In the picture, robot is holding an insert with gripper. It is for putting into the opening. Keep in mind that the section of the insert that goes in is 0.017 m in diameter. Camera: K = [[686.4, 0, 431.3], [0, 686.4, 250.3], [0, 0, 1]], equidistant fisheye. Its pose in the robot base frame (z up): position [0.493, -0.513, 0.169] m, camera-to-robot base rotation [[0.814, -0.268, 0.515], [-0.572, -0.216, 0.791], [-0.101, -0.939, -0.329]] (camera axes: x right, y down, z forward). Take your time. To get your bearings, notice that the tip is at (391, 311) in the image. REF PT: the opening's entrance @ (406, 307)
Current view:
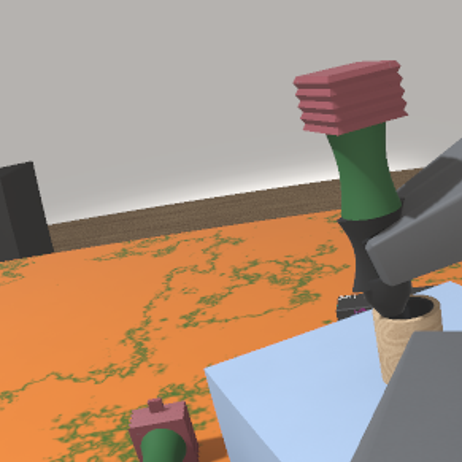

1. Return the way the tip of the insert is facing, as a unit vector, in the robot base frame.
[0.07, -0.01, -1.00]

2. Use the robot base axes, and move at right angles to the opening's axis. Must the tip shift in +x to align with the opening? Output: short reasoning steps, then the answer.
Move right ≈ 5.1 mm, along [0.87, -0.49, 0.00]
Move away from the camera ≈ 2.5 mm, along [0.49, 0.87, 0.00]
x: 5.1 × 0.87 + 2.5 × 0.49 = 5.7 mm
Answer: Yes

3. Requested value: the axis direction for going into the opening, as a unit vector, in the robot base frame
[0.00, 0.00, -1.00]

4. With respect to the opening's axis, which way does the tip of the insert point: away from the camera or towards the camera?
Away

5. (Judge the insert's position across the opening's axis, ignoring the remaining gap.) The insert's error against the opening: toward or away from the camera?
Toward

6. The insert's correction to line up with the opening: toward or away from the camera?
Away

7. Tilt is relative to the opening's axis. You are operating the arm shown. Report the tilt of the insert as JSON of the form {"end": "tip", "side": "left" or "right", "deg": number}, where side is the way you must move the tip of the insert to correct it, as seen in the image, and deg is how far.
{"end": "tip", "side": "left", "deg": 4}

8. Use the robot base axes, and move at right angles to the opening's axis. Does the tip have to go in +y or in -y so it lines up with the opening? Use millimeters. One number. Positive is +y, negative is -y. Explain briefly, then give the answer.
Move right ≈ 5.1 mm, along [0.87, -0.49, 0.00]
Move away from the camera ≈ 2.5 mm, along [0.49, 0.87, 0.00]
y: 5.1 × -0.49 + 2.5 × 0.87 = -0.3 mm
Answer: -0.3

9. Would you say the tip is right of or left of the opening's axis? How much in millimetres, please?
5.1 mm left
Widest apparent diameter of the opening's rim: 52 px
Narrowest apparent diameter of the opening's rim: 21 px
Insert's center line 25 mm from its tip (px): (378, 244)
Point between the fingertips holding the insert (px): (367, 258)
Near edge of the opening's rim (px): (407, 318)
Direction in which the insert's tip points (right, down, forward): [0.16, 0.92, 0.36]
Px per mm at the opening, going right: 2.9
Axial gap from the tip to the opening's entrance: 0.4 mm
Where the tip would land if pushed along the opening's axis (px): (392, 312)
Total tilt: 4°
